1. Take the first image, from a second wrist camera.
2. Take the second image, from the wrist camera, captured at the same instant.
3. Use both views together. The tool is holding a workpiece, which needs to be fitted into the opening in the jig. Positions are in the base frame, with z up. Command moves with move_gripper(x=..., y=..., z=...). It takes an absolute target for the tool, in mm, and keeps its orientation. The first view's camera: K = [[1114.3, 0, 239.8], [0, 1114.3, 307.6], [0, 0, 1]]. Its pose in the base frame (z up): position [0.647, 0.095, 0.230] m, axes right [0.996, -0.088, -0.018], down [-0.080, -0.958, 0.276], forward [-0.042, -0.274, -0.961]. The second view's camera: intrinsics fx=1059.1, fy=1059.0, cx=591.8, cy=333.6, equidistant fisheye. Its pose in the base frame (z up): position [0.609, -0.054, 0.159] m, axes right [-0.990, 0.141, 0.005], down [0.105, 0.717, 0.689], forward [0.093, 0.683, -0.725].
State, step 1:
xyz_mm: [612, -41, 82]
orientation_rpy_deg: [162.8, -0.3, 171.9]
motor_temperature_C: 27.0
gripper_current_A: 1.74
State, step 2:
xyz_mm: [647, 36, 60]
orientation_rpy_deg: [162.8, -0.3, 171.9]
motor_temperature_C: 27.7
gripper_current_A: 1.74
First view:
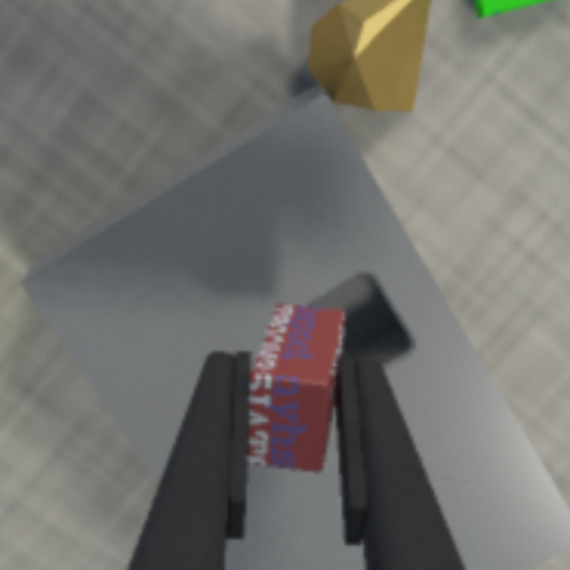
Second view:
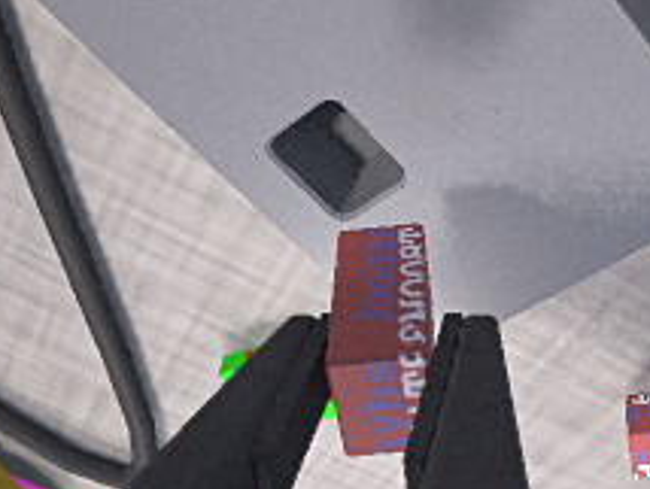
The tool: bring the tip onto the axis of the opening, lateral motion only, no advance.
move_gripper(x=657, y=31, z=60)
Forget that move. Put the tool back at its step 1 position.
move_gripper(x=612, y=-41, z=82)
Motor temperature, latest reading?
27.7 C
